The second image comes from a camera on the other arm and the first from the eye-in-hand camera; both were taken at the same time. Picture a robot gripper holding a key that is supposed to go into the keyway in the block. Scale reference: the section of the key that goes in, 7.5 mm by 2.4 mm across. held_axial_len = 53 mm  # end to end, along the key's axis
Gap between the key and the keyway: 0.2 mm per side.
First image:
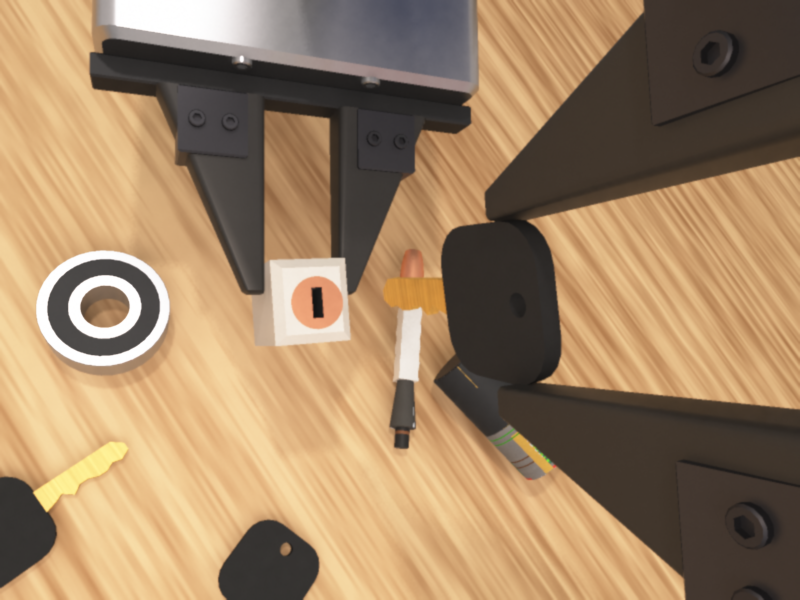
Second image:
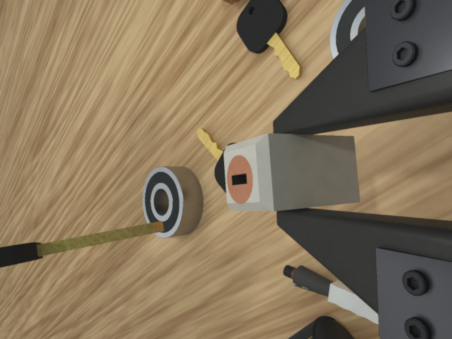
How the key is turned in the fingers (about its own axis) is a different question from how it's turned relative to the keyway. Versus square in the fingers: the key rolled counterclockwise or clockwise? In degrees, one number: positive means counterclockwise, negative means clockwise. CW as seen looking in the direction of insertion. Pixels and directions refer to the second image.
+7
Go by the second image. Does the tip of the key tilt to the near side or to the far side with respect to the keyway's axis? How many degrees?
Near side, 6 degrees
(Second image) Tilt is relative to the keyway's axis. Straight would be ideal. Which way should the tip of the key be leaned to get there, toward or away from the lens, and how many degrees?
Away from the lens, 6°
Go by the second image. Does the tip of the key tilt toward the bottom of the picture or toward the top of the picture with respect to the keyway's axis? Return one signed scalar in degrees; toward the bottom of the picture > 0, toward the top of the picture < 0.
-5
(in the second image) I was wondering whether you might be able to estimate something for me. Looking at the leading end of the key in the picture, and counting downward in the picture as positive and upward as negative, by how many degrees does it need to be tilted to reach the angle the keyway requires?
+5°
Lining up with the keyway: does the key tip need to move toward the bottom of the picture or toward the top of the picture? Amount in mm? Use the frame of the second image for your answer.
Up, 10.4 mm
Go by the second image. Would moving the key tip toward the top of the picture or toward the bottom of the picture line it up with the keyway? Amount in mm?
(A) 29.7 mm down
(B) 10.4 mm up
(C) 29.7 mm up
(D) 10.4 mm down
B
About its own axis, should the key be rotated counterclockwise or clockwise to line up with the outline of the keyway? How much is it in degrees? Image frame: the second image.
Clockwise, 7 degrees
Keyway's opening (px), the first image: (317, 302)
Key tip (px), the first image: (388, 294)
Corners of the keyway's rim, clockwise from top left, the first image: (311, 287), (321, 286), (323, 317), (313, 318)
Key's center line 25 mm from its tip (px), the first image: (448, 298)
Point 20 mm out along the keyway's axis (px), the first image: (340, 296)
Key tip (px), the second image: (162, 226)
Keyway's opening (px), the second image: (239, 179)
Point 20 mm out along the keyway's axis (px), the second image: (170, 182)
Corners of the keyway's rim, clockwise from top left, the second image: (231, 175), (246, 173), (247, 183), (232, 185)
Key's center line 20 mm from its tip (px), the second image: (72, 243)
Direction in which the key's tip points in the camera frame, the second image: [0.91, -0.13, 0.40]
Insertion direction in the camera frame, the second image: [0.87, -0.02, 0.49]
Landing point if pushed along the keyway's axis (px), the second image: (241, 217)
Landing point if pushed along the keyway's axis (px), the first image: (356, 300)
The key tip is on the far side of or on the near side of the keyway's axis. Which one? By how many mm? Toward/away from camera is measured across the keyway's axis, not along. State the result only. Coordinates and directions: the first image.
Far side, 10.3 mm
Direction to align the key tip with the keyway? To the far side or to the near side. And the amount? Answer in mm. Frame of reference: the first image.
Near side, 10.3 mm
